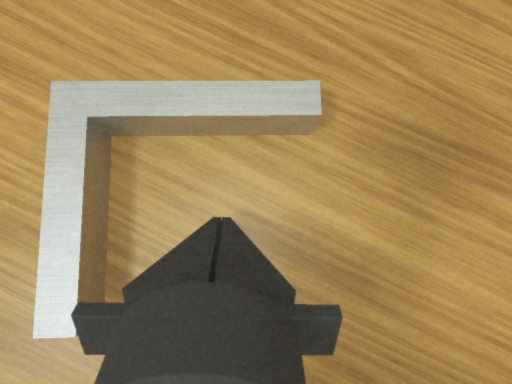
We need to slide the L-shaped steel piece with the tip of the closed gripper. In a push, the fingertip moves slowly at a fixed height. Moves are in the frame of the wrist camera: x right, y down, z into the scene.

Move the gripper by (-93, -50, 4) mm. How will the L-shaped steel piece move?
It slides, and turns clockwise by about 25° (seen from above).

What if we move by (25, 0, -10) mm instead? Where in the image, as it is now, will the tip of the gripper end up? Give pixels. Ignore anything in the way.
(274, 225)
